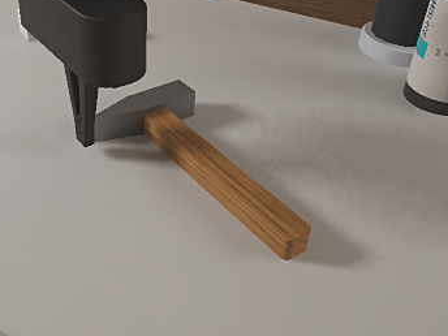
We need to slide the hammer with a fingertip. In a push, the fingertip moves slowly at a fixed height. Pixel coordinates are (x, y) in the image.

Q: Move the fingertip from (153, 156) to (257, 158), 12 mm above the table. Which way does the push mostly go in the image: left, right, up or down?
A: right

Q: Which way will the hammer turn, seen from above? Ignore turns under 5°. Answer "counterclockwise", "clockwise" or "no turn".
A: counterclockwise
